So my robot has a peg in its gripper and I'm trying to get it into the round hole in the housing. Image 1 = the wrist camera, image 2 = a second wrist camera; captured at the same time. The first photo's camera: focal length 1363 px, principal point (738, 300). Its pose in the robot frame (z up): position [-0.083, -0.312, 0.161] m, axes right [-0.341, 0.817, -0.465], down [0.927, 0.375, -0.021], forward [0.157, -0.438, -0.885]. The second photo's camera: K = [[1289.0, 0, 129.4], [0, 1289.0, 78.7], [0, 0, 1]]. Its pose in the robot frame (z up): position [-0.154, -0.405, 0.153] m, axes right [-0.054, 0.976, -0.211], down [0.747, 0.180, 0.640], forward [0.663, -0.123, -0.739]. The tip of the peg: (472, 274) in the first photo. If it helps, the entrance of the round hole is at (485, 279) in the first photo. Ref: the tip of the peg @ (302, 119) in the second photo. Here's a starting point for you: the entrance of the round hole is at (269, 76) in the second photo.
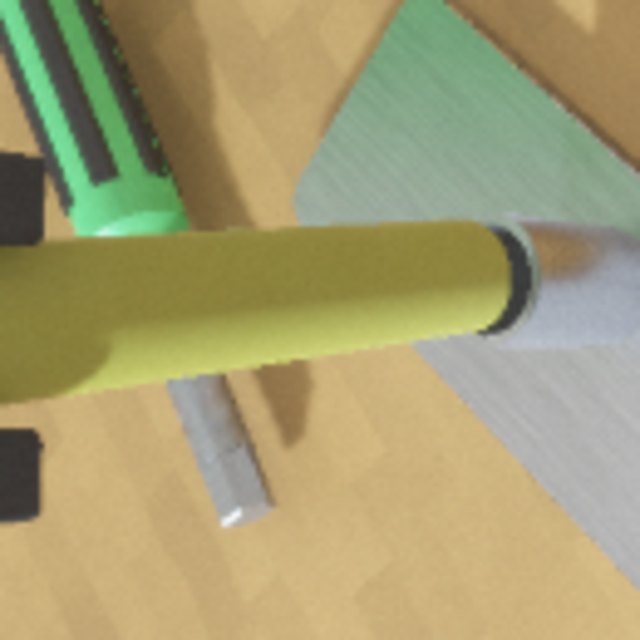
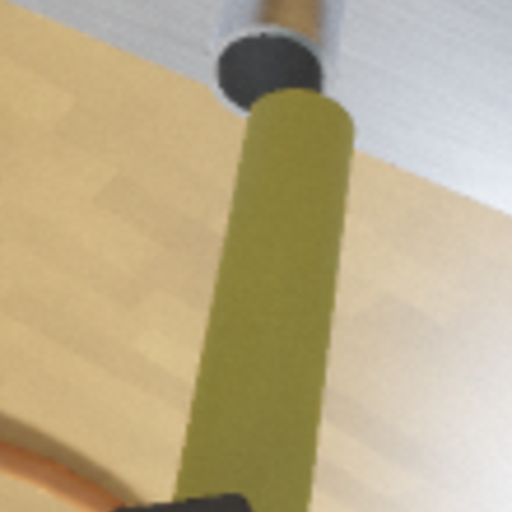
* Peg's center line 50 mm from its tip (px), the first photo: (55, 317)
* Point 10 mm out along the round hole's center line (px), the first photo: (429, 276)
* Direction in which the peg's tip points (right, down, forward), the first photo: [0.49, -0.08, 0.87]
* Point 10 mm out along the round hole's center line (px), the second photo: (258, 131)
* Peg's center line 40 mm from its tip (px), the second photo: (252, 428)
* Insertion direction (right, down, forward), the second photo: [0.21, -0.64, 0.74]
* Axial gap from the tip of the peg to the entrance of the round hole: 9.0 mm
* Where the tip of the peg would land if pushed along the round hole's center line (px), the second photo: (310, 70)
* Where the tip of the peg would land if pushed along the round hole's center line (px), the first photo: (520, 277)
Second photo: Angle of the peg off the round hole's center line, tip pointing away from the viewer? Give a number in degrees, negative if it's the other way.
-6
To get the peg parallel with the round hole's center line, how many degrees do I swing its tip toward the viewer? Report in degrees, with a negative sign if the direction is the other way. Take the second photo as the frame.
-6
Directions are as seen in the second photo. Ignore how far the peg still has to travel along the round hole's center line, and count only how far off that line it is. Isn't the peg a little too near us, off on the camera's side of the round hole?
Yes
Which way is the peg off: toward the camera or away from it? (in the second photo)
Toward the camera, 2.1 mm.
